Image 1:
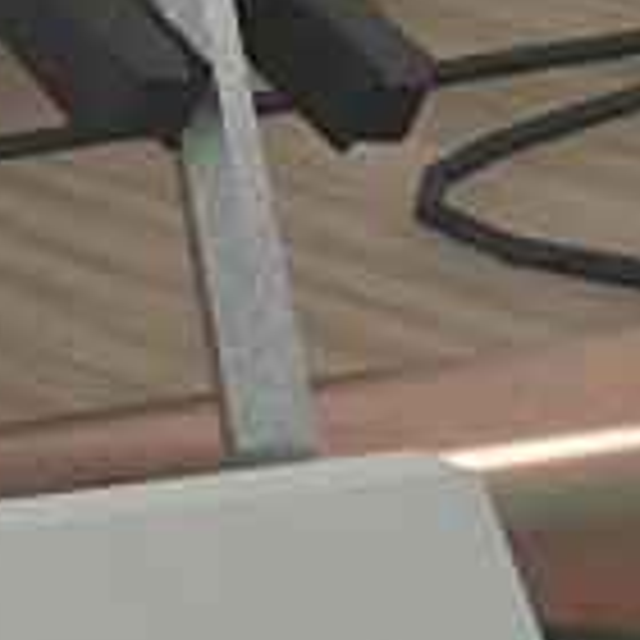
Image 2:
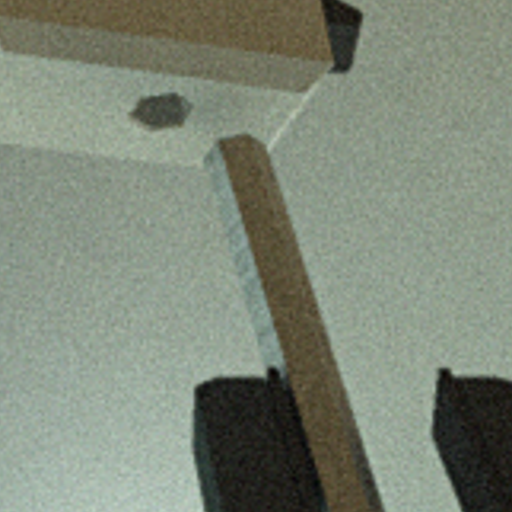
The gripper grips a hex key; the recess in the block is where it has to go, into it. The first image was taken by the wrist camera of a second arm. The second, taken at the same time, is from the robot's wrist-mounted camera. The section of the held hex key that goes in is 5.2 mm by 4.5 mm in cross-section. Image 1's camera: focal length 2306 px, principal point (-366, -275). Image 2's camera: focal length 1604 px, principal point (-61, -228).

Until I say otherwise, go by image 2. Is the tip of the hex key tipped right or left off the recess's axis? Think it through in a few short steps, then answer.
Tip at (233, 147)
20 mm back along its center line: (308, 390)
If it were straight, that would be at (272, 390)
The difference has a component of 36.6 px right
At about 13.93 px/mm, that's 36.6 / 13.93 = 2.6 mm
Its tail end leans asin(2.6 / 20) = 7° that way, so its tip points left
Final answer: Left
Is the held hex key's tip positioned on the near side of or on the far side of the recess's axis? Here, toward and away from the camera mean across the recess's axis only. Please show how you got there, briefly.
Image 2: tip at (233, 147), recess at (163, 112)
Image 1: tip at (274, 463), recess at (180, 519)
Let g be the gap along the axis, d the offset away from image 2's camera, and s the offset to the right in image 2
s ≈ 5.2 mm
In image 2 it looks 3.3 mm out along the axis: 0.85 g + 0.53 d - 0.01 s = 3.3
In image 1 it looks 5.6 mm across the axis (right is positive): 0.74 d + 0.67 s = 5.6
Solving: g = 2.2 mm, d = 2.9 mm
Final answer: Far side
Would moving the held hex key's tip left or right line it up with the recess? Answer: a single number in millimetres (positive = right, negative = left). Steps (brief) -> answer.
Tip at (233, 147), recess at (163, 112)
Gap along the axis ≈ 2.2 mm
Pushed straight in, it lands at (229, 124)
Its miss has a component of 64.0 px right
Scale that way ≈ 12.32 px/mm
Offset = 64.0 / 12.32 = 5.2 mm
Final answer: -5.2
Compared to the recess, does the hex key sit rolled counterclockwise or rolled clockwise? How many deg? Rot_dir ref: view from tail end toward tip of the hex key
6 degrees clockwise
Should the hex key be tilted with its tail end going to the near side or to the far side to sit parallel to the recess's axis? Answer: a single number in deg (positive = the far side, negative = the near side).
-3
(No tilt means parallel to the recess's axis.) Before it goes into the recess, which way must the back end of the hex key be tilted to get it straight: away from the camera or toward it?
The back end must be tilted 3° toward the camera.
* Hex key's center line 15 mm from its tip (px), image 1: (225, 203)
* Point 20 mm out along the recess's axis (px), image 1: (78, 170)
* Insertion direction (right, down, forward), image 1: [0.16, 0.80, -0.57]
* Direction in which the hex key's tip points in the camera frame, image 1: [0.02, 0.80, -0.60]
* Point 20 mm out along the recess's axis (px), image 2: (193, 351)
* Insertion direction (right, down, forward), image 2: [-0.01, -0.72, 0.70]
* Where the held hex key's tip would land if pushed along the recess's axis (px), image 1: (286, 503)
